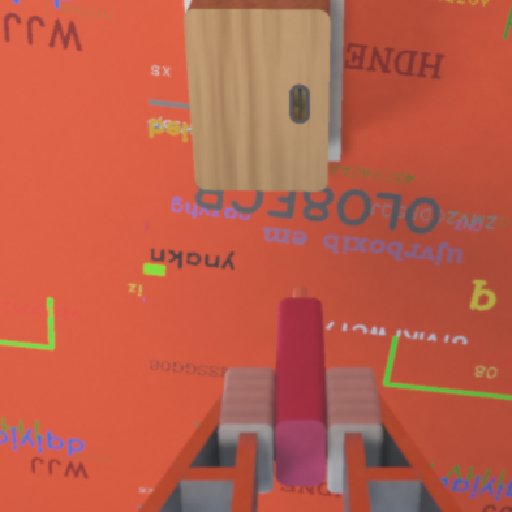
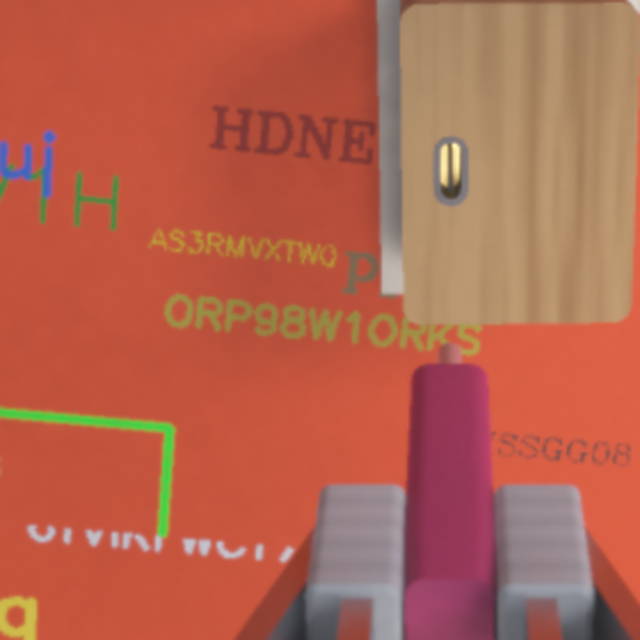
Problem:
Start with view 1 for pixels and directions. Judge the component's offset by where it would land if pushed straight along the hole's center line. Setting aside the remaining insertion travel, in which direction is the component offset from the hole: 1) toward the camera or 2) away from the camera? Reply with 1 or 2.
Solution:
2

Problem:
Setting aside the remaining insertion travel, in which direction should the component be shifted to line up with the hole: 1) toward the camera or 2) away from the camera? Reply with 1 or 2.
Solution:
1

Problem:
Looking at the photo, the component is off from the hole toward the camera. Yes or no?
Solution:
No

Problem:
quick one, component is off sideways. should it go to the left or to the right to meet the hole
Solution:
to the left

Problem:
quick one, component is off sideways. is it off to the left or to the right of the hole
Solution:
to the right

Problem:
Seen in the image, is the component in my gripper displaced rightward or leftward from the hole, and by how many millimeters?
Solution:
Rightward, 2.9 mm

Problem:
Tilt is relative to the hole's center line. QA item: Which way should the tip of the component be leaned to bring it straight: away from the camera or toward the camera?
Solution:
The tip should be leaned 7° toward the camera.

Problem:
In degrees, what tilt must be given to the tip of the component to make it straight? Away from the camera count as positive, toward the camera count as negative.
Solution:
-7°
